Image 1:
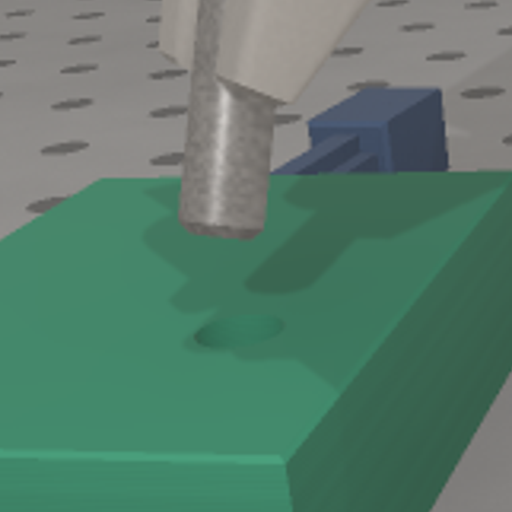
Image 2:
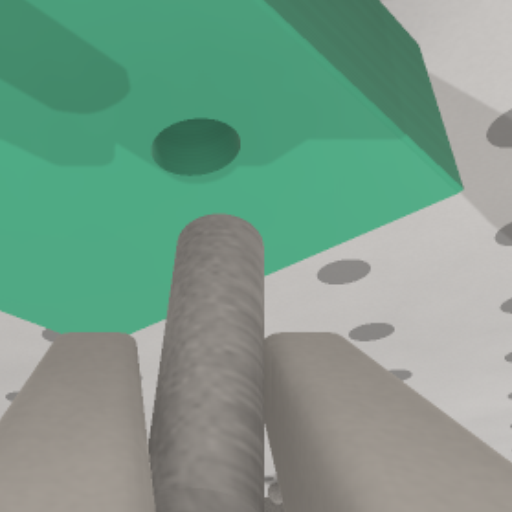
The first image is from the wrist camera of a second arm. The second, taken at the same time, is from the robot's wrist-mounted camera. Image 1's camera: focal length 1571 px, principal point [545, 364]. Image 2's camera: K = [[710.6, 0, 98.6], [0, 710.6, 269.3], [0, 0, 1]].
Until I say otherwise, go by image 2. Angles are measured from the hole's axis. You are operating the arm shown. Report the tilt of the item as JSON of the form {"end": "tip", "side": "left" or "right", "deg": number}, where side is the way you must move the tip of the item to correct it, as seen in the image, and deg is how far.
{"end": "tip", "side": "left", "deg": 6.2}

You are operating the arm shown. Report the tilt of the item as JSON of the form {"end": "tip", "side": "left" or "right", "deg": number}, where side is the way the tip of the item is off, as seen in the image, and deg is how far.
{"end": "tip", "side": "right", "deg": 6.2}

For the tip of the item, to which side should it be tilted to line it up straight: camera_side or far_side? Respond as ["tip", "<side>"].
["tip", "camera_side"]

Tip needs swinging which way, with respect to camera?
Toward the camera.

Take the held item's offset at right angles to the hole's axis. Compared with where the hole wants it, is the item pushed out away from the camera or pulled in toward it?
Pushed out

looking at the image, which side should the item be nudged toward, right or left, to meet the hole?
left

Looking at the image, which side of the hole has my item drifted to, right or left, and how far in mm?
Right, 1.7 mm
